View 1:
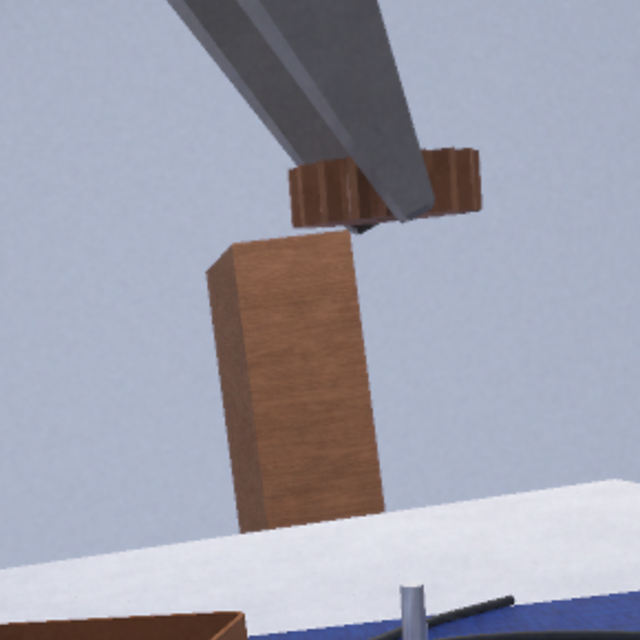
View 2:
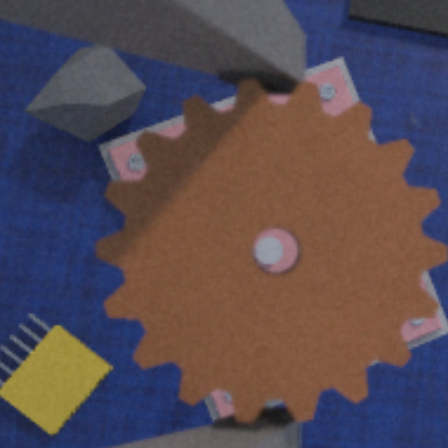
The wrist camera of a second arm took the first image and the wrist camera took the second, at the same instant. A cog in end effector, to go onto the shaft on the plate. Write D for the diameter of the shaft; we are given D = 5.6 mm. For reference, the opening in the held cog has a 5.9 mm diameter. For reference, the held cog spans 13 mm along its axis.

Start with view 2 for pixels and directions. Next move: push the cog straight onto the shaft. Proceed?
Yes. It's lined up and straight, so push it straight on.
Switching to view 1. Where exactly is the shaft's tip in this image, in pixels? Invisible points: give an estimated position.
(411, 583)
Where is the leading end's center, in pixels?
(385, 219)
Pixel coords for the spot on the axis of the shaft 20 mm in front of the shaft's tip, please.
(405, 499)
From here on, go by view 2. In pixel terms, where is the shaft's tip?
(269, 250)
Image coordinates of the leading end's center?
(275, 250)
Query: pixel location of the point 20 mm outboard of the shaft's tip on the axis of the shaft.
(270, 250)
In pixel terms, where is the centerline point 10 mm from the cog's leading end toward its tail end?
(276, 251)
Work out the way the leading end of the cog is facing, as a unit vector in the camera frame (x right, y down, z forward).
[-0.20, -0.02, 0.98]
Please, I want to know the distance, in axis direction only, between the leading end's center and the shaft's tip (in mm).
84.5
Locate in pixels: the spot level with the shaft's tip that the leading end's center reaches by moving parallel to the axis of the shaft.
(269, 250)
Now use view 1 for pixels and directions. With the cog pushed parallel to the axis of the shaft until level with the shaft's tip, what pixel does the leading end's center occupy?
(411, 583)
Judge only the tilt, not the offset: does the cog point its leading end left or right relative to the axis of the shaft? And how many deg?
0°
